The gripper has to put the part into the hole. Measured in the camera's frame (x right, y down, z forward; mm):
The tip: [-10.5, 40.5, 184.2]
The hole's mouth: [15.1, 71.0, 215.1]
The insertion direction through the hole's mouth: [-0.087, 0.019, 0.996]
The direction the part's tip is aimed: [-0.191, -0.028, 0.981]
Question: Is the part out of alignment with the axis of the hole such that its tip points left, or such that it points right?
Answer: left
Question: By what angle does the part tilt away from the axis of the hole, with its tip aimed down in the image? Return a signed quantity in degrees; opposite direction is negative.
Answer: -3
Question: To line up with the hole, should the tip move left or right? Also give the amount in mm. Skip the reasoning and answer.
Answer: right, 28.2 mm
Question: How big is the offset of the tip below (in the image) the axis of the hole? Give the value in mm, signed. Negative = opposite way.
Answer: -30.0
